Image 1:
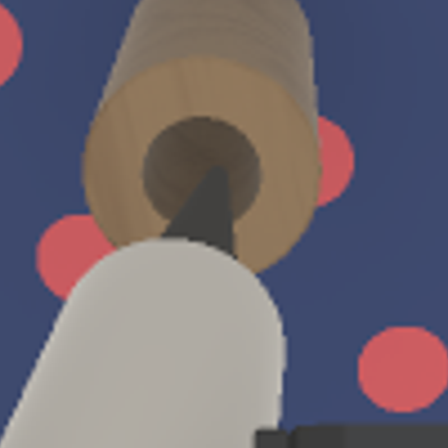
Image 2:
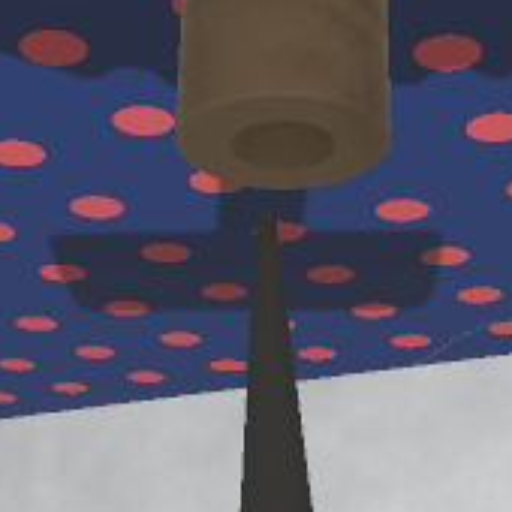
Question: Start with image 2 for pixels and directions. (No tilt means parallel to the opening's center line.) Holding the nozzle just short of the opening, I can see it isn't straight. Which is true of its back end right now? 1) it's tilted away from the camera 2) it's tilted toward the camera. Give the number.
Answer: 1
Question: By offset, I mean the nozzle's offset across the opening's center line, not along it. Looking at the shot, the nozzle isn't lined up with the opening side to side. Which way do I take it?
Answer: Right
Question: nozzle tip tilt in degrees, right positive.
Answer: -2
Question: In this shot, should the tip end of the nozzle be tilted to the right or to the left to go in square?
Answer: It should be tilted to the right.
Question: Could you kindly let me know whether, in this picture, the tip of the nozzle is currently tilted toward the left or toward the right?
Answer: The tip is tilted toward the left.
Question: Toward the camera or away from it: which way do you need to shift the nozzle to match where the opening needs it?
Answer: Toward
